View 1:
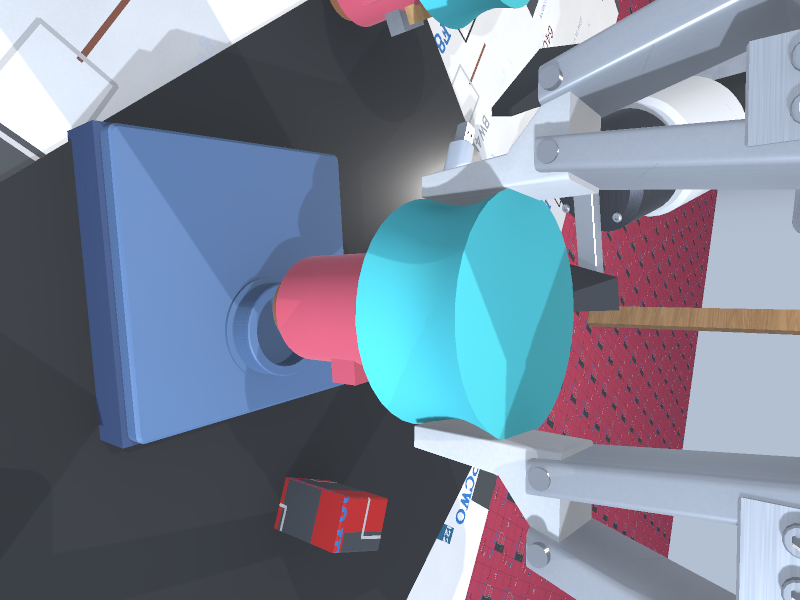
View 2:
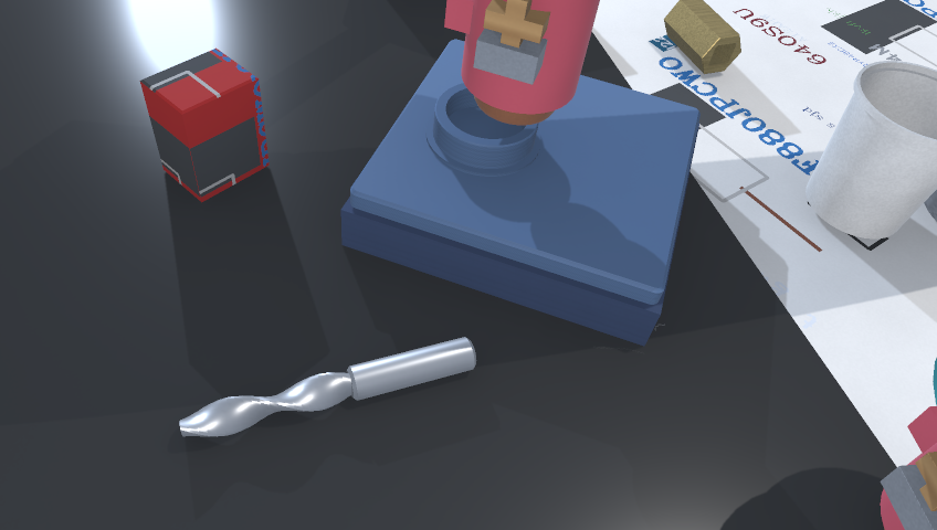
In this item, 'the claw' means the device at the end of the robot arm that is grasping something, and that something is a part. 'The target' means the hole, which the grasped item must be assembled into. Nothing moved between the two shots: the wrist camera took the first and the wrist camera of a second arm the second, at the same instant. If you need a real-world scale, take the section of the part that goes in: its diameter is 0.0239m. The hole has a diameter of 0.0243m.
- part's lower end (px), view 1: [301, 307]
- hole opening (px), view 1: [287, 329]
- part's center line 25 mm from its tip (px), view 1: [358, 309]
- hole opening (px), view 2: [487, 111]
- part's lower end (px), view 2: [514, 99]
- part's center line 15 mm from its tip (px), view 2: [523, 53]
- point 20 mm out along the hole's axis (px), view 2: [497, 52]
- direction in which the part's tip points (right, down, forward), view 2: [-0.11, 0.65, 0.75]
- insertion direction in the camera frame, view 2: [-0.11, 0.65, 0.75]
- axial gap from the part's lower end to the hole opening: 7 mm
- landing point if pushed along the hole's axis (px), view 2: [510, 119]
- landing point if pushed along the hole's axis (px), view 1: [287, 306]

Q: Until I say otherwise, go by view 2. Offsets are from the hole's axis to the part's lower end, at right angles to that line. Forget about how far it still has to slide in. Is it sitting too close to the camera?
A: Yes

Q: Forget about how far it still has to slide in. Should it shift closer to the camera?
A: No

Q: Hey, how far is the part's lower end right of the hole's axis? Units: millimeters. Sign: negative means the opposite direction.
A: +7
